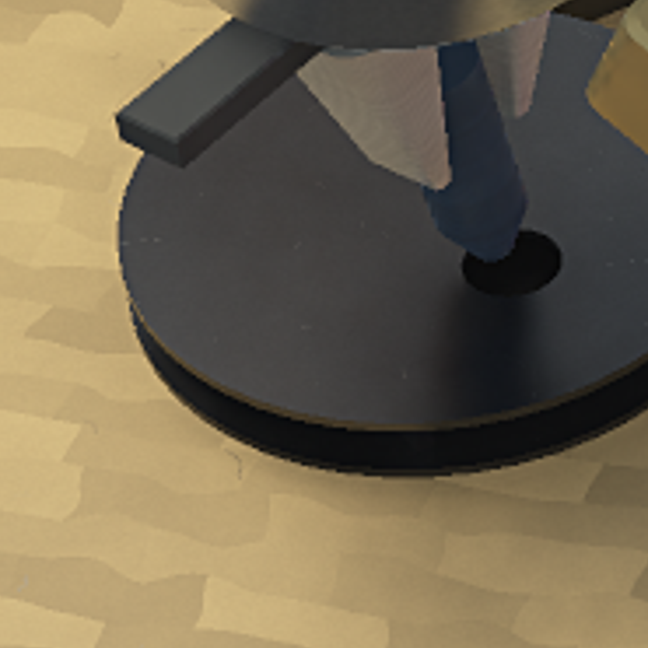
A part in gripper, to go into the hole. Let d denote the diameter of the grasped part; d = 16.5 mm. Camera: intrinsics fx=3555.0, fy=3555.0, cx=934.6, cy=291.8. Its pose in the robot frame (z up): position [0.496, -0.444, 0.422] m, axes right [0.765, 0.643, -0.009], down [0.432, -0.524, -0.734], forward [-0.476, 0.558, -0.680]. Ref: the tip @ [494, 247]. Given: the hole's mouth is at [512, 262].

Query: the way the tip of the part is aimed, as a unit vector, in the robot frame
[0.05, 0.15, -0.99]
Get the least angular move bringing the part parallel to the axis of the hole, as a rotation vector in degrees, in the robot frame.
[-9, 3, 0]
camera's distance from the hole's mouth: 61.3 cm
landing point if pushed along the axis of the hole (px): [495, 254]
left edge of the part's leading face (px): [475, 251]
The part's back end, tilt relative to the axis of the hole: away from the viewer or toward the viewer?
toward
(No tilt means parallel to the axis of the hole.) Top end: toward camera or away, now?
toward
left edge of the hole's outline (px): [461, 268]
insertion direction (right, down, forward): [0.01, 0.73, 0.68]
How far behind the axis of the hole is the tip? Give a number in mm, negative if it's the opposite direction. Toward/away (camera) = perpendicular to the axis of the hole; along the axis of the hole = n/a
2.6
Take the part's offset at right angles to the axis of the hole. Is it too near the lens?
No
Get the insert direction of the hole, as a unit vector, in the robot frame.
[0.00, 0.00, -1.00]
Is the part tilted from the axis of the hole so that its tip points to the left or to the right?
right
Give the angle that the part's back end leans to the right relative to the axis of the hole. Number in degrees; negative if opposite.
-8.7
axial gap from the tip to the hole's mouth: 1.7 mm
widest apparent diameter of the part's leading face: 38 px
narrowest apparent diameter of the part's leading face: 27 px
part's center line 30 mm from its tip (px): [451, 124]
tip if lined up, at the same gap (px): [511, 255]
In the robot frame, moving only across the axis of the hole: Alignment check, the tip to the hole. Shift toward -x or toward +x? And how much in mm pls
+x, 3.7 mm
